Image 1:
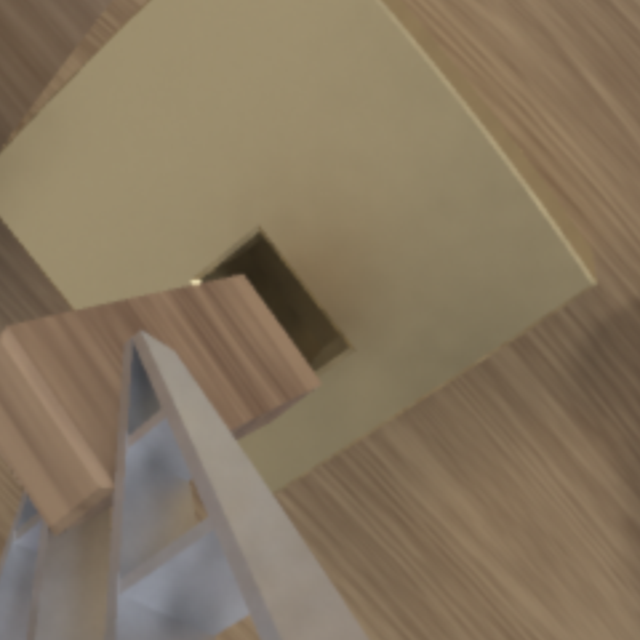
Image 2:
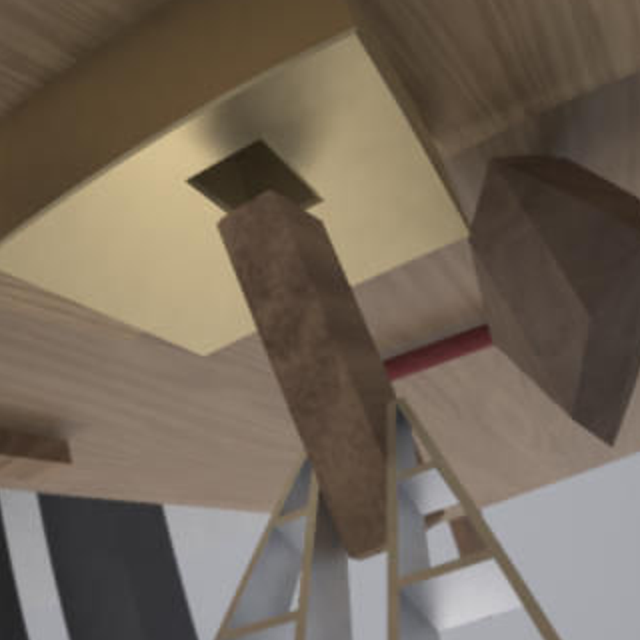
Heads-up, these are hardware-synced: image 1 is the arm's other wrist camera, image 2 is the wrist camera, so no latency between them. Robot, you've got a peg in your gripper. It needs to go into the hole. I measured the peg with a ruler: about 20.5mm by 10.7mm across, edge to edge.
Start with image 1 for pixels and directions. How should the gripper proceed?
Swing the peg's back end 8 deg right and 6 deg down in the image, pivoting on its tip. Twist it 2 deg clockwise, as seen from its back end. Move the peg 3.1 mm up in the image. Then push it straight in.
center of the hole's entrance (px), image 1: [272, 314]
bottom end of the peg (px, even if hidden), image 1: [260, 347]
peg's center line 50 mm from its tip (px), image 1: [69, 418]
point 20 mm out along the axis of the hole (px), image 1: [232, 349]
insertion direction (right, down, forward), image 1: [0.41, -0.40, 0.82]
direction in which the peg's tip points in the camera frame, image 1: [0.53, -0.27, 0.80]
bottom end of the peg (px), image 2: [270, 217]
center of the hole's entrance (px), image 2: [258, 190]
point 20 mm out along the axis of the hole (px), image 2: [286, 284]
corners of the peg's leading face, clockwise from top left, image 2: [222, 217], [267, 190], [313, 217], [272, 239]
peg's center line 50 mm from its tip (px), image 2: [383, 493]
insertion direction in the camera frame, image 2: [-0.30, -0.94, 0.16]
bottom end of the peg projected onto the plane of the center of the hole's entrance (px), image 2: [259, 179]
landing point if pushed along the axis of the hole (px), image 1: [275, 333]
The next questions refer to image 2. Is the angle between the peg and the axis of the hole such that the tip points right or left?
left
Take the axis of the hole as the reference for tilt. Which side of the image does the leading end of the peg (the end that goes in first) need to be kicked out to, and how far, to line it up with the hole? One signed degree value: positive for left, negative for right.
-5°
